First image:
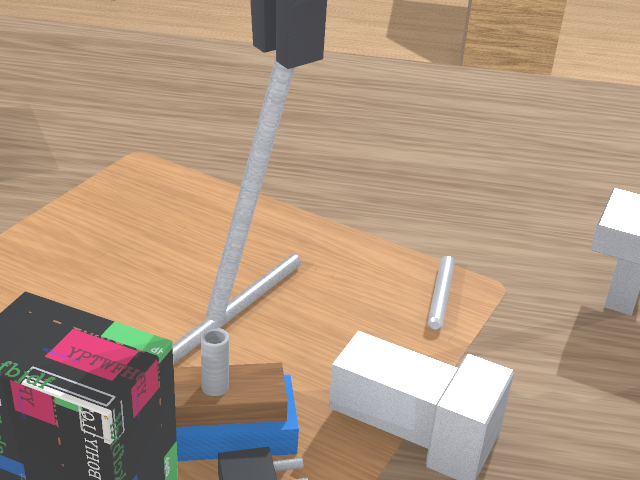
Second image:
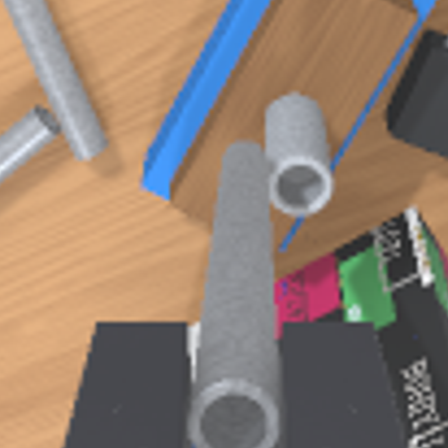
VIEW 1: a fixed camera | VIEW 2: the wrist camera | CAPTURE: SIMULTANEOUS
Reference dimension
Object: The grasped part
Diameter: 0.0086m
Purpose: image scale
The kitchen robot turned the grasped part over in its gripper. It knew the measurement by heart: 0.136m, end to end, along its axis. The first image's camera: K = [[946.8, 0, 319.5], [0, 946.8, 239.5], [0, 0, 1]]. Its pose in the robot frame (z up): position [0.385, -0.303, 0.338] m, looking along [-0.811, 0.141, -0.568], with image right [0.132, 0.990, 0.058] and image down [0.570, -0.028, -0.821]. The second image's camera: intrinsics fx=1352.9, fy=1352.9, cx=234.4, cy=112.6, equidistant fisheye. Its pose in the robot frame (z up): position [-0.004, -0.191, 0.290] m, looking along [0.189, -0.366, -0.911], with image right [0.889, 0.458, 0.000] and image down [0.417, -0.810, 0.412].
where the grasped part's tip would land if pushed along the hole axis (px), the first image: x=215, y=318
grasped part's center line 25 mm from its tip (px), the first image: x=228, y=269
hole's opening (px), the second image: x=300, y=187
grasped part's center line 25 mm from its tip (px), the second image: x=243, y=188
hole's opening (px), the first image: x=215, y=336
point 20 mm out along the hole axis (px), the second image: x=305, y=239
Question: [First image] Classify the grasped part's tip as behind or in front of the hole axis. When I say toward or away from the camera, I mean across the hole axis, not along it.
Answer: behind
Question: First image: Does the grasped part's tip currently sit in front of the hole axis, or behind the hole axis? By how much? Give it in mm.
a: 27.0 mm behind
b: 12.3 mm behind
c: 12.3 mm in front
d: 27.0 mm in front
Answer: b
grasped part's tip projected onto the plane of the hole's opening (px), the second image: x=244, y=159
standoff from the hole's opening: 1.4 mm
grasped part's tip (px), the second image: x=244, y=162
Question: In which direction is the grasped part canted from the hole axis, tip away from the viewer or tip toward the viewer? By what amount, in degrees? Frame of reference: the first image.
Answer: 8.9 degrees toward
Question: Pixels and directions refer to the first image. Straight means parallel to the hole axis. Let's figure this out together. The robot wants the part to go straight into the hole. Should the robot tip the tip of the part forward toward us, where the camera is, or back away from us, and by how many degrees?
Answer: Back away from us, 8.9 degrees.
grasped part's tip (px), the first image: x=215, y=316
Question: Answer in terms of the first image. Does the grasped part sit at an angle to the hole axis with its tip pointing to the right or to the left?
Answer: left
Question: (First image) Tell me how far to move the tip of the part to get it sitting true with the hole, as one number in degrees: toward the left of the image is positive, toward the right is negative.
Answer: -13.8°
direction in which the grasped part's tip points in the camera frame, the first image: [-0.28, 0.88, 0.40]
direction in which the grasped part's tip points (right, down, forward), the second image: [0.01, -0.14, 0.99]
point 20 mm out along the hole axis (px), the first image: x=214, y=301
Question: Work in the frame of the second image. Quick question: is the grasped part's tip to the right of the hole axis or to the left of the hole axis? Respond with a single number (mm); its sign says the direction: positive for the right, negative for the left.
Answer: -10.3
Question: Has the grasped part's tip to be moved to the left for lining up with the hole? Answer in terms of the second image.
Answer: no
